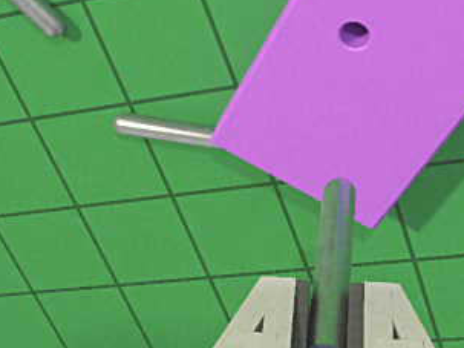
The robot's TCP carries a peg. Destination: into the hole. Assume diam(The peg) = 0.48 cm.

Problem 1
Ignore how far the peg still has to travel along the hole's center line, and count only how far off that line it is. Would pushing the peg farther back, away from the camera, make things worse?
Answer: Yes
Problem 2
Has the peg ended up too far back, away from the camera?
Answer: Yes
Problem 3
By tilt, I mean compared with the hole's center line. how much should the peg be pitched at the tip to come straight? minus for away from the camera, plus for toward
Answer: -9°
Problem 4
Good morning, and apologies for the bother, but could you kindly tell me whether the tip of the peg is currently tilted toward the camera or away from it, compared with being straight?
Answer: Toward
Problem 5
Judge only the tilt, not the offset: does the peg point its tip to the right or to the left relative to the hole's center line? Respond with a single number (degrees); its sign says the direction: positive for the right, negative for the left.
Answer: -8
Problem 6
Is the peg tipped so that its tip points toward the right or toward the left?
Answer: Its tip points toward the left.
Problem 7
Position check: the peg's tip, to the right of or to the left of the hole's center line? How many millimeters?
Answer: Right, 4.5 mm
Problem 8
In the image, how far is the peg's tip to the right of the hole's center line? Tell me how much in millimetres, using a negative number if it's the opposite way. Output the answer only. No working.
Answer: 4.5
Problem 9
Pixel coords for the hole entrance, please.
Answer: (354, 36)
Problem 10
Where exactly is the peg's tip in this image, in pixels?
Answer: (340, 181)
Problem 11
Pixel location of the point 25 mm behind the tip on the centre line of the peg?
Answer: (326, 335)
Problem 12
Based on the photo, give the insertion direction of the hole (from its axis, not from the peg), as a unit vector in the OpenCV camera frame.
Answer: [0.20, -0.52, 0.83]
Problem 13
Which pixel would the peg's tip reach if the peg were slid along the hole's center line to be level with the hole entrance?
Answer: (375, 54)
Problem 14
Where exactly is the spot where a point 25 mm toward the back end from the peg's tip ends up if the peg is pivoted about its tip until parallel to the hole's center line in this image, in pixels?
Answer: (305, 309)
